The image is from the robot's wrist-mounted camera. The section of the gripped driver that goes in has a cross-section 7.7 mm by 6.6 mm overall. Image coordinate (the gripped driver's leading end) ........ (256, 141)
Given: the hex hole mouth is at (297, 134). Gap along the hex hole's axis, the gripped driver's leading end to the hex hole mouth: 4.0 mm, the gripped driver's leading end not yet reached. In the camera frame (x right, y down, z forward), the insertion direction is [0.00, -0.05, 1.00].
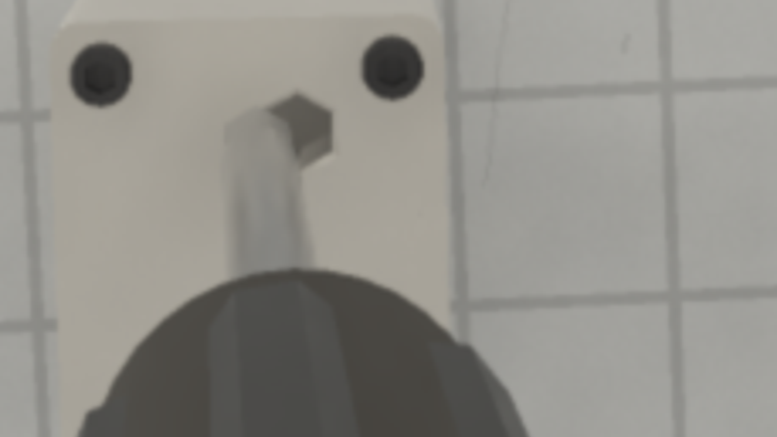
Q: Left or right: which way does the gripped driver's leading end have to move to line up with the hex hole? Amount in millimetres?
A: right, 4 mm
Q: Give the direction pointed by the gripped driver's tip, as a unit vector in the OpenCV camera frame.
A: [-0.07, -0.01, 1.00]
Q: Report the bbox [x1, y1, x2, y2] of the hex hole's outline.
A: [262, 96, 332, 171]
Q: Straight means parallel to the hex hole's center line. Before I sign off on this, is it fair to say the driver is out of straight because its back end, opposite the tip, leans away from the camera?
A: No
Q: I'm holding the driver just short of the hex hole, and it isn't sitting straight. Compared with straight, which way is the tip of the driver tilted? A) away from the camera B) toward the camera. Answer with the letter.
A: A
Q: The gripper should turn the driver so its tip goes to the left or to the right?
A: So the tip goes to the right.
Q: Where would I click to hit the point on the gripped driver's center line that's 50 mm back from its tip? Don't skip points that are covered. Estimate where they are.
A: (273, 289)
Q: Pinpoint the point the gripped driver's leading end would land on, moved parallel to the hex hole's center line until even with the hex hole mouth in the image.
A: (257, 130)
